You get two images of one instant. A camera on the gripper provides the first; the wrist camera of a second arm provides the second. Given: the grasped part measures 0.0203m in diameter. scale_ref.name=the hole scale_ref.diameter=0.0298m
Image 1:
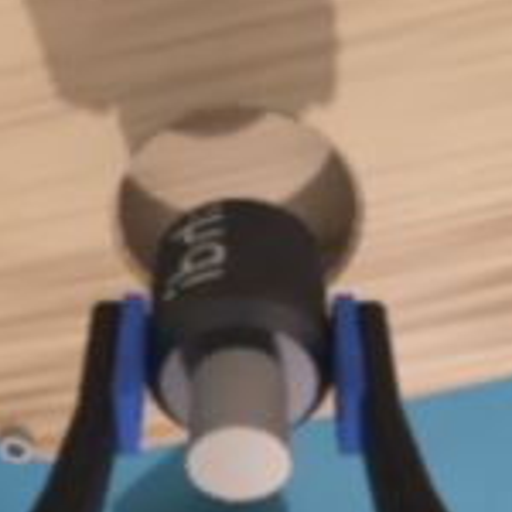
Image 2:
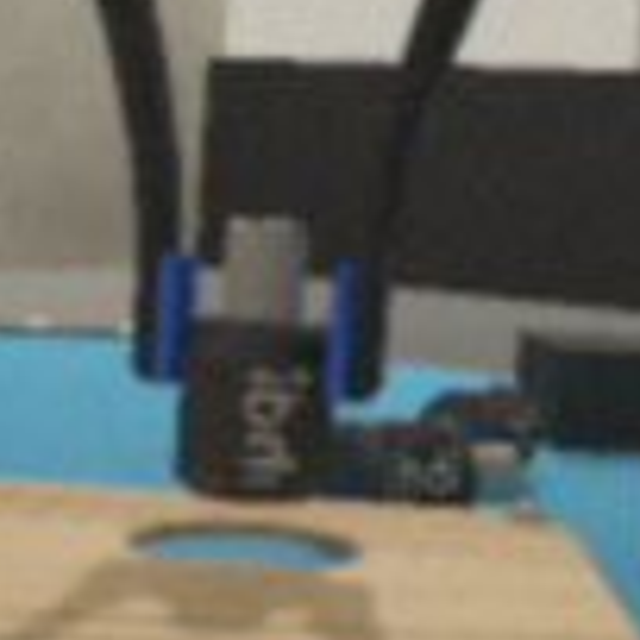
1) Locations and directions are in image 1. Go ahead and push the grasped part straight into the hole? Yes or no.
Yes. It's lined up and straight, so slide it straight in.
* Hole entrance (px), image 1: [236, 218]
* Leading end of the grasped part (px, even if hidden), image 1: [238, 260]
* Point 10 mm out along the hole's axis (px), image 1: [236, 265]
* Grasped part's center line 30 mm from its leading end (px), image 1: [238, 431]
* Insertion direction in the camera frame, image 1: [0.00, -0.44, 0.90]
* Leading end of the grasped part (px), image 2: [250, 494]
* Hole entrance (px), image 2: [244, 543]
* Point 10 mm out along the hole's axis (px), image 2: [249, 466]
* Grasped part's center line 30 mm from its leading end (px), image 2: [266, 262]
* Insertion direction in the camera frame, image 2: [-0.07, 0.99, 0.14]
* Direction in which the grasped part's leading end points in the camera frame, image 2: [-0.07, 0.99, 0.14]
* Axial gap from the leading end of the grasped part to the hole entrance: 6 mm
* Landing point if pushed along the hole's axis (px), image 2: [247, 540]
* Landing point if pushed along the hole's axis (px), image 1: [238, 232]
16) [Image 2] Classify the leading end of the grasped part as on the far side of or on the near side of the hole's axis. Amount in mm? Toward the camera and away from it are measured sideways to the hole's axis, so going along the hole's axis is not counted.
Far side, 2 mm
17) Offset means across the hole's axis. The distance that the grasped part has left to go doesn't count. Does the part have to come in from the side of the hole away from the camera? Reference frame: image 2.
Yes
